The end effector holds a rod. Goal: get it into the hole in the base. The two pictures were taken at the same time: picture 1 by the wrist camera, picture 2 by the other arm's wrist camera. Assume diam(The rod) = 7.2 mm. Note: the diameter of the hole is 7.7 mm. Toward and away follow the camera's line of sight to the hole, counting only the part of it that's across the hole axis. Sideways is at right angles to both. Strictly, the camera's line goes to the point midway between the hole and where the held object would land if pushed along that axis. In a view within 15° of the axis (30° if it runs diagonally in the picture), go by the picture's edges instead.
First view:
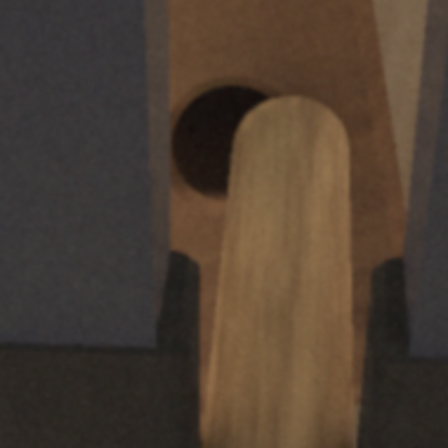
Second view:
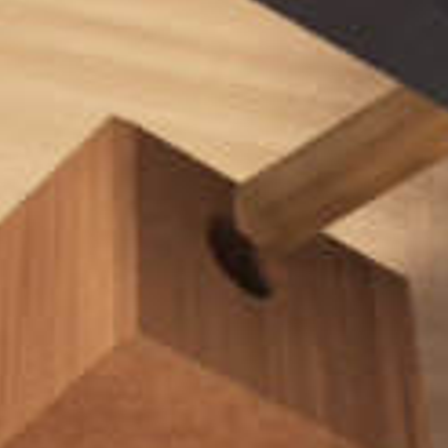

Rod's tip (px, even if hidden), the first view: (291, 143)
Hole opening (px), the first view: (231, 148)
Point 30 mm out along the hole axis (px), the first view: (273, 365)
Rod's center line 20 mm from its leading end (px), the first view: (283, 316)
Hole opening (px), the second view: (247, 256)
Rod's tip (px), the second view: (255, 222)
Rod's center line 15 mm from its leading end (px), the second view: (382, 145)
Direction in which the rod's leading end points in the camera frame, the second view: [-0.77, 0.46, 0.44]
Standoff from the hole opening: 0.8 mm
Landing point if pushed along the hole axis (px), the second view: (248, 227)
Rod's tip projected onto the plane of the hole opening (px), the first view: (289, 139)

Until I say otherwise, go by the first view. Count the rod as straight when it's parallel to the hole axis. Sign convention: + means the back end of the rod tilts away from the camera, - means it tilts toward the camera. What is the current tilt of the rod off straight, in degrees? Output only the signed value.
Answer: +5

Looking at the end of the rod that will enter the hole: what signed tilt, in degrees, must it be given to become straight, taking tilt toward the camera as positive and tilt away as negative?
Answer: -5°

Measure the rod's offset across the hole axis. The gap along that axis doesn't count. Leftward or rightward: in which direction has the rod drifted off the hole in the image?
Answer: Rightward

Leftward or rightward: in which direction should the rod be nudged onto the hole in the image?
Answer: Leftward

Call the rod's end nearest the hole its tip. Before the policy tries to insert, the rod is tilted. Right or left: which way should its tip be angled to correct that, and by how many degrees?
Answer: Left, 8 degrees

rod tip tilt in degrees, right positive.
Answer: 8

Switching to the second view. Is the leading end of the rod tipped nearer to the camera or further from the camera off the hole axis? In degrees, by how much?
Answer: 4° further

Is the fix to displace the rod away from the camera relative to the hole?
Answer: No
